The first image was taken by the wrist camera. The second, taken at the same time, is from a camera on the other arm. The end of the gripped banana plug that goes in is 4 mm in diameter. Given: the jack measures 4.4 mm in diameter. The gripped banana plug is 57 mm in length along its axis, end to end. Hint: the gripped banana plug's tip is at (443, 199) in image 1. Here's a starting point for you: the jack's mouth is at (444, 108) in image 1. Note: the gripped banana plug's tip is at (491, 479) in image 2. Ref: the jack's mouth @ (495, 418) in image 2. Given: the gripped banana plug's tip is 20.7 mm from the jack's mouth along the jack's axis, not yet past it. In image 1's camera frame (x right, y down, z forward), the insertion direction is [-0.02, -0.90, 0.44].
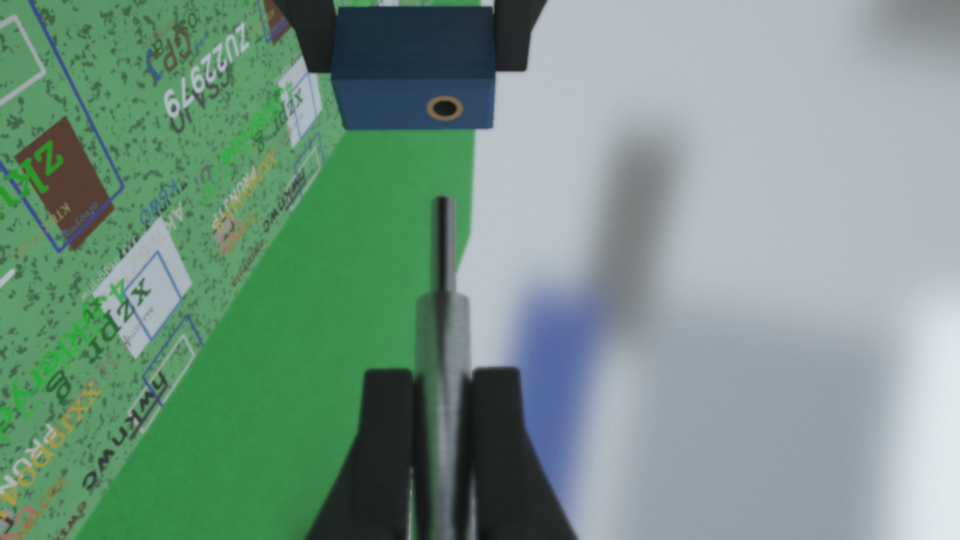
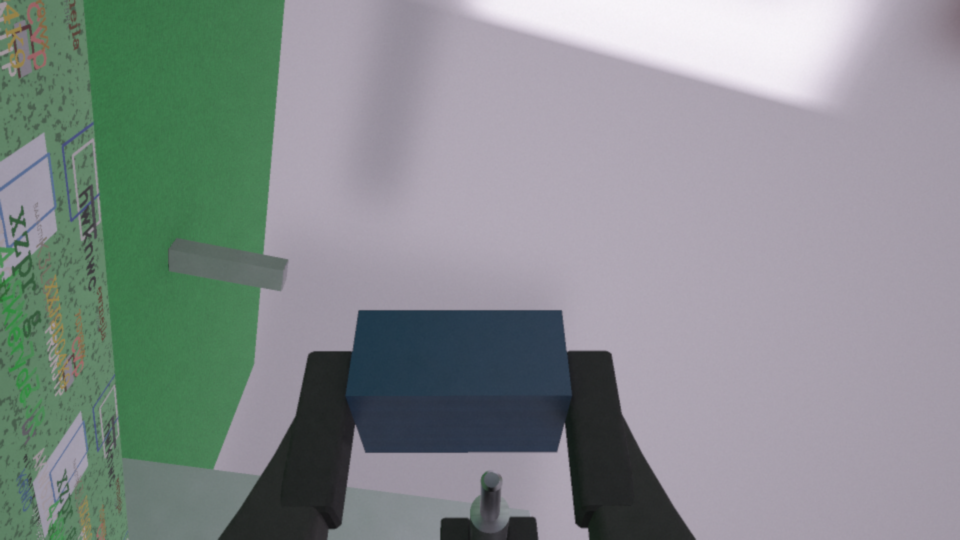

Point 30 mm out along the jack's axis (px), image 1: (444, 256)
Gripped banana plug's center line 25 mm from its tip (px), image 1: (442, 346)
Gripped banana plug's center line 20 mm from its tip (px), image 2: (489, 515)
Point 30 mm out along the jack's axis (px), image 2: (491, 487)
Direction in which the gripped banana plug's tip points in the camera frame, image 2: [0.00, -0.64, -0.77]
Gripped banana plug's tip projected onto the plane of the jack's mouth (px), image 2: (494, 430)
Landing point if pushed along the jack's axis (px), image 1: (443, 100)

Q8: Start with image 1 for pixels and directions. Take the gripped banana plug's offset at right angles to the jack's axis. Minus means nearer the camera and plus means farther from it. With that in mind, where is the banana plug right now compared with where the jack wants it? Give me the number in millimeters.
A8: -2.0 mm

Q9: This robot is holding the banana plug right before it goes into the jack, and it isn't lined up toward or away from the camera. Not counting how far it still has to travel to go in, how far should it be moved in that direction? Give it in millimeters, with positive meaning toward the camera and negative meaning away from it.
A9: -2.0 mm

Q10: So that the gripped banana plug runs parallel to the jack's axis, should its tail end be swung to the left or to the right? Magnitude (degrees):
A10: 0.0°
